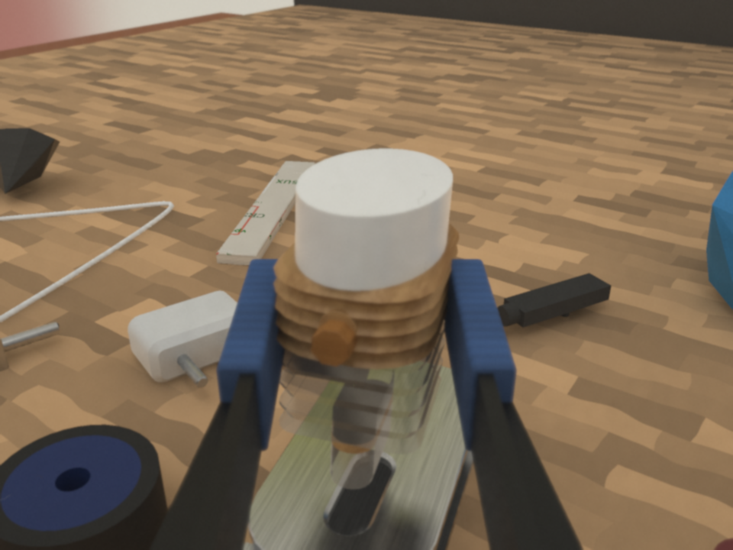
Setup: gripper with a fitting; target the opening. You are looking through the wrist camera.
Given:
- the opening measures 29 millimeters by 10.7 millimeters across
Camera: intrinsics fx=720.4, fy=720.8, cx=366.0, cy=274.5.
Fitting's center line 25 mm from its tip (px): [366, 367]
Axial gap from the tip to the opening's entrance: 12 mm
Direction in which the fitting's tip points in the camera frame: [-0.05, 0.92, 0.40]
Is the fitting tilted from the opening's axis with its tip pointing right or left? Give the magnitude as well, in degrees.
3 degrees left
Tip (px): [361, 453]
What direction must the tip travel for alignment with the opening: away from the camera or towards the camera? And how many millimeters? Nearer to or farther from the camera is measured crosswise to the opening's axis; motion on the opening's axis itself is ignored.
0 mm
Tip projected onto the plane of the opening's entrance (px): [361, 489]
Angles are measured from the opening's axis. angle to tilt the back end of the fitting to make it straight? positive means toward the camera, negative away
+5°
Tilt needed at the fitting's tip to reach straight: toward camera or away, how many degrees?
Away, 5°
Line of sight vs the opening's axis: 45 degrees
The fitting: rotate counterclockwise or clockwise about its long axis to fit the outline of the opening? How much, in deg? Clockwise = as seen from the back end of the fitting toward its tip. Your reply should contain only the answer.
5 degrees clockwise
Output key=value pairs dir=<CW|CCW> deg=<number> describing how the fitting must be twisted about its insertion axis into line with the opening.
dir=CW deg=5
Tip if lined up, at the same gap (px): [361, 454]
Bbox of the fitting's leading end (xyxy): [331, 423, 388, 489]
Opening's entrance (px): [361, 489]
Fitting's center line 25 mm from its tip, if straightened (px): [361, 371]
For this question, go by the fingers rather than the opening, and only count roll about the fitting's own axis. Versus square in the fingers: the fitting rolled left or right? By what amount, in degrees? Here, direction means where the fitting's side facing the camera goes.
14 degrees left
